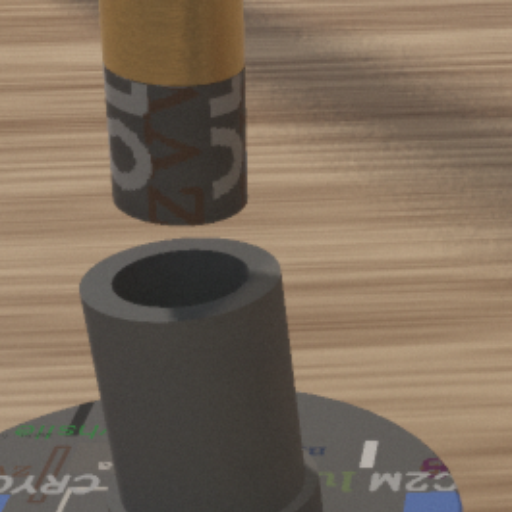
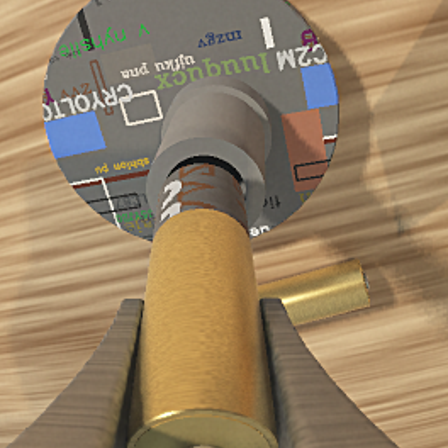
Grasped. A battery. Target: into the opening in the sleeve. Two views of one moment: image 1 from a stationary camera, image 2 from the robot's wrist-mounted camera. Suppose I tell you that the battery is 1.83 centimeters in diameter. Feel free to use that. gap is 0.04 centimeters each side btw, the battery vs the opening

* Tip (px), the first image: (180, 200)
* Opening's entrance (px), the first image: (180, 277)
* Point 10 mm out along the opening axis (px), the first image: (170, 211)
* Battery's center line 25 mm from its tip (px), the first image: (172, 21)
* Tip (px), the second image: (201, 201)
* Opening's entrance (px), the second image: (205, 193)
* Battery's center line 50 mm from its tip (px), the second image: (201, 371)
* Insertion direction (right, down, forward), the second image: [0.13, -0.48, 0.87]
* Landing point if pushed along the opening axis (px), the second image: (205, 180)
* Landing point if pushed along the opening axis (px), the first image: (191, 268)
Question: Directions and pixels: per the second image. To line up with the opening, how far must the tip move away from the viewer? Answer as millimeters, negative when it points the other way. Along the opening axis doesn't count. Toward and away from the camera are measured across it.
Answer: 3.2
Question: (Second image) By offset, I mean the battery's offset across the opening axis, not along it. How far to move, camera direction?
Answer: 3.2 mm away from the camera.
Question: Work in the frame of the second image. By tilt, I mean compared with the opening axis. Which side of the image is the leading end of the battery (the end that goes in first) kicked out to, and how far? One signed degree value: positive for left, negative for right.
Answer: 6°
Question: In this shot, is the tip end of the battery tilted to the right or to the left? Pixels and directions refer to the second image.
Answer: It's tilted to the left.
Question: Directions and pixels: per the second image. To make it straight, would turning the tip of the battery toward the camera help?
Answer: Yes
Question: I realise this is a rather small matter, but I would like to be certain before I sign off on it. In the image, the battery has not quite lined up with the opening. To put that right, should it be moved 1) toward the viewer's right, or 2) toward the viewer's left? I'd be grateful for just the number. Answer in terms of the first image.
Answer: 2
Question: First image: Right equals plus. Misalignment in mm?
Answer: 1.6 mm
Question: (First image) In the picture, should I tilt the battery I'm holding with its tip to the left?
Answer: No
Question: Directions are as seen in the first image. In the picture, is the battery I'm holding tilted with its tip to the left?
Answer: Yes
